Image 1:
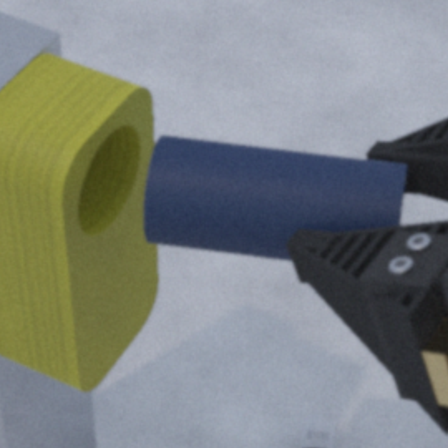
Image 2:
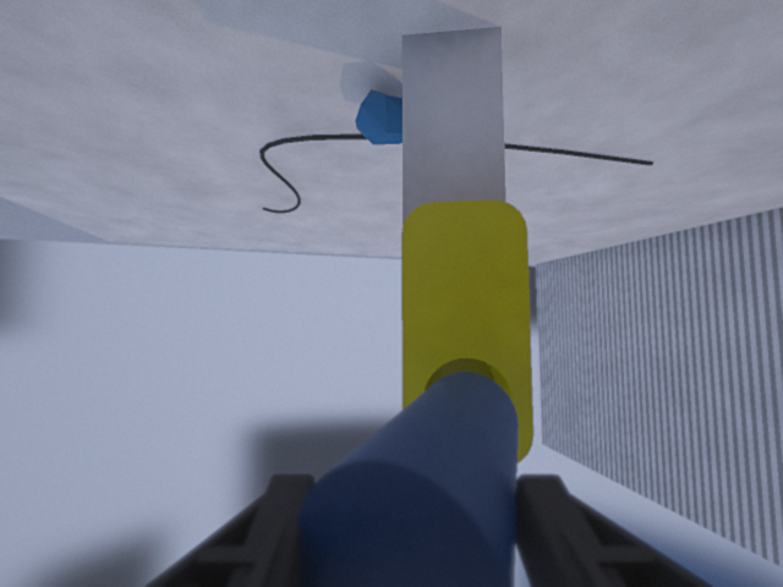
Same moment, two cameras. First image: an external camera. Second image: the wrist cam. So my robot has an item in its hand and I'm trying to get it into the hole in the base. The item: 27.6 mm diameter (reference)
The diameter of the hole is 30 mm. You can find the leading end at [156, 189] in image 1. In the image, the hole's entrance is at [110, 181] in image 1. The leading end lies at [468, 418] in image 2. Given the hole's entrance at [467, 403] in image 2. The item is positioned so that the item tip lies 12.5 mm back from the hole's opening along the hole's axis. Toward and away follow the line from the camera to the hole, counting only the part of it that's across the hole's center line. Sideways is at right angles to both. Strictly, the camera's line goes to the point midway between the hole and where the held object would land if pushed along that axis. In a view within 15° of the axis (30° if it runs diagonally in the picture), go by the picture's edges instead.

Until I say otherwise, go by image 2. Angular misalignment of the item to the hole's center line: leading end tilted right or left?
Right

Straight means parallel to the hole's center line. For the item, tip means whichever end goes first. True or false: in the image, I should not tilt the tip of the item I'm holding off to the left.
False

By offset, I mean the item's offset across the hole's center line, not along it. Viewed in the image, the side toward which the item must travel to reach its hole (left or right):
Right

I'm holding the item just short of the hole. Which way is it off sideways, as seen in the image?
Left.
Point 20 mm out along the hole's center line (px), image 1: [179, 207]
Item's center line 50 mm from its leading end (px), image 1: [353, 213]
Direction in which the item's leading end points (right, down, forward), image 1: [-0.99, -0.12, 0.08]
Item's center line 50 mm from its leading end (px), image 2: [417, 520]
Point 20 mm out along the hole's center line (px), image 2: [478, 422]
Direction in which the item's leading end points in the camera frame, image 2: [0.39, 0.04, 0.92]
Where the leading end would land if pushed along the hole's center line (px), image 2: [462, 407]
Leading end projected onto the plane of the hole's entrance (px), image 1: [113, 172]

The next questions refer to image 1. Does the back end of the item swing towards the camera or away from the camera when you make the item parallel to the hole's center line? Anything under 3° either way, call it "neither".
Towards

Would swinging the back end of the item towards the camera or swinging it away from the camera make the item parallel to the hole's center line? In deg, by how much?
Towards, 11°

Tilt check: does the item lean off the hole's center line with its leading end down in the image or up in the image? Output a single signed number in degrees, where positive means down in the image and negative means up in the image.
14
